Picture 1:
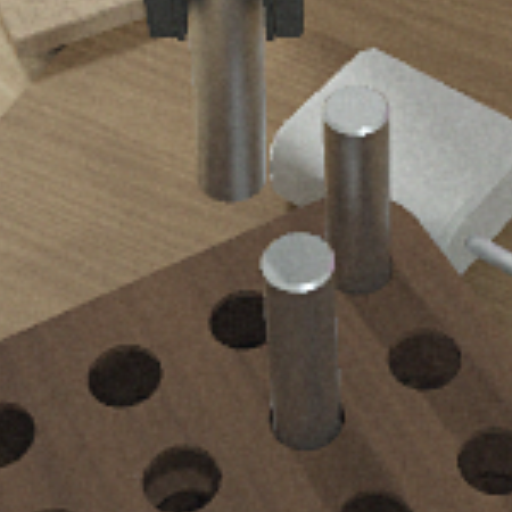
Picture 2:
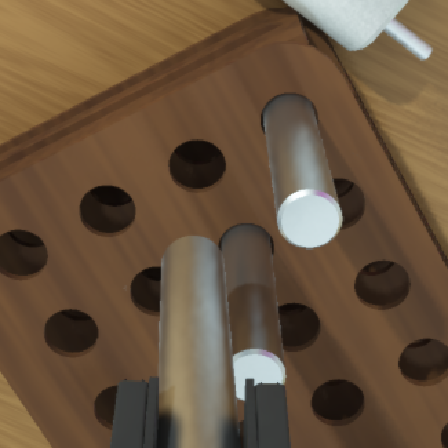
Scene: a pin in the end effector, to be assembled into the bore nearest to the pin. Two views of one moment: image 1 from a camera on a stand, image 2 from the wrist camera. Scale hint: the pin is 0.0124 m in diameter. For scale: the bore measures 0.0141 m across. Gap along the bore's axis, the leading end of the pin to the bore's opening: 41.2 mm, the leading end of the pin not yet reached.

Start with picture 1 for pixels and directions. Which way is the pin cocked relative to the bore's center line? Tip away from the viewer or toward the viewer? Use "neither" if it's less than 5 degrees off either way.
neither
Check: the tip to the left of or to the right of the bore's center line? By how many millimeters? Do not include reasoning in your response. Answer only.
Left, 0.2 mm
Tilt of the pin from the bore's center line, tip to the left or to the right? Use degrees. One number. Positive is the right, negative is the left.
-2.3
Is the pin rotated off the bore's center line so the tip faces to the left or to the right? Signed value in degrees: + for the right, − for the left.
-2.3
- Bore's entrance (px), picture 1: (245, 319)
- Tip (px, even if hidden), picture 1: (231, 178)
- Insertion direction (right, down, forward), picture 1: [-0.01, 0.75, 0.66]
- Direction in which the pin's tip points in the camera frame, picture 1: [-0.05, 0.76, 0.64]
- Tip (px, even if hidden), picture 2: (192, 262)
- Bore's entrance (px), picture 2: (197, 166)
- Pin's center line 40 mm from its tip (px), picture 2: (197, 405)
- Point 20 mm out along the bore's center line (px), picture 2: (195, 208)
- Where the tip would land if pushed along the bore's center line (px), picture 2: (196, 165)
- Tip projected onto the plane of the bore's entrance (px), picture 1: (244, 319)
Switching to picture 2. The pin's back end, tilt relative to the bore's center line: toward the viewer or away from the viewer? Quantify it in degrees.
Toward, 1.1 degrees
